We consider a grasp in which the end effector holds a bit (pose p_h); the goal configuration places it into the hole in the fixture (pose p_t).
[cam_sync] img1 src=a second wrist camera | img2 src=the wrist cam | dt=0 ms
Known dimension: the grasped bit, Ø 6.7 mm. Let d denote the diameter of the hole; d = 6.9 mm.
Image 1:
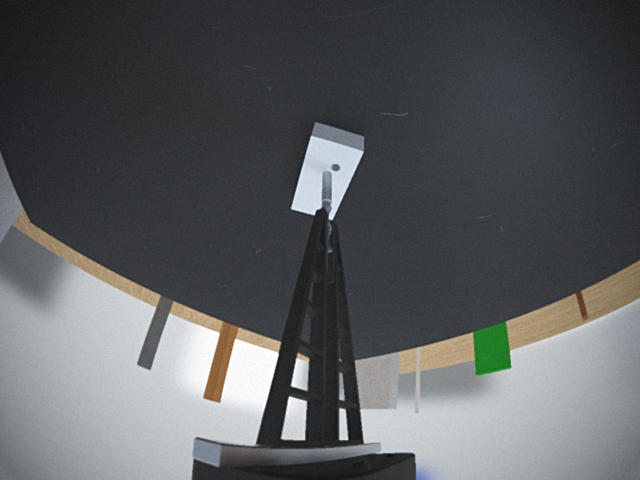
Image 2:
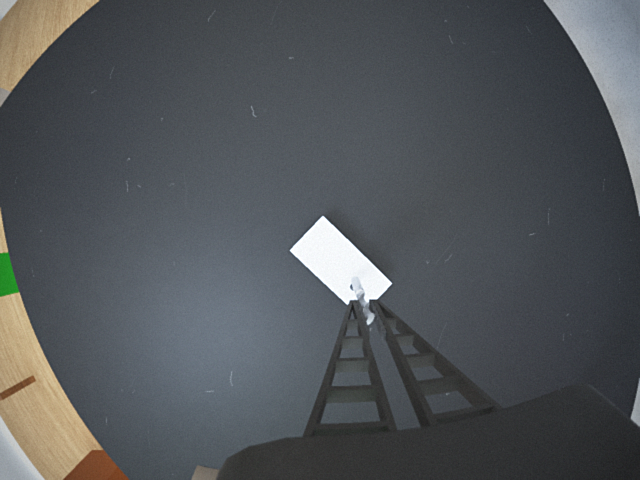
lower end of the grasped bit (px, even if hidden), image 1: (327, 174)
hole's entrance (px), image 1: (335, 167)
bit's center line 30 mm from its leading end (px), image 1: (326, 202)
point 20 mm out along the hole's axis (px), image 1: (332, 186)
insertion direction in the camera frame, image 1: [0.13, -0.80, 0.59]
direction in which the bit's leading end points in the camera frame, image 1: [0.03, -0.76, 0.65]
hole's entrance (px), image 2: (354, 286)
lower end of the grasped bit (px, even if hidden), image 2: (355, 280)
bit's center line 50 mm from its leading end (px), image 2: (365, 306)
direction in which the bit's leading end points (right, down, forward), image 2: [0.00, -0.17, 0.99]
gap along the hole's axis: 4.6 mm
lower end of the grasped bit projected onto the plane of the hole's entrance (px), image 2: (354, 279)
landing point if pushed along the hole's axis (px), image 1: (327, 170)
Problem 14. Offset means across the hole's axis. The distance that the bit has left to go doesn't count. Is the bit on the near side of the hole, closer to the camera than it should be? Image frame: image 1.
No
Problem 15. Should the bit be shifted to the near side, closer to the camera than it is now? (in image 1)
Yes
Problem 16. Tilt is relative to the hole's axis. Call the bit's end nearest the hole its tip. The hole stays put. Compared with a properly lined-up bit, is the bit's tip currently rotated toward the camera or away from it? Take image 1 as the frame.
The tip is rotated 4° away from the camera.
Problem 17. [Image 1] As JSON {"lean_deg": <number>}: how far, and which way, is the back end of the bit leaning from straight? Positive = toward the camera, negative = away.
{"lean_deg": 4}
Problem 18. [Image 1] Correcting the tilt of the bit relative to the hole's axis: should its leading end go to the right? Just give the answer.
yes
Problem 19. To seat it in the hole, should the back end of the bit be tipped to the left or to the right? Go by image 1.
left
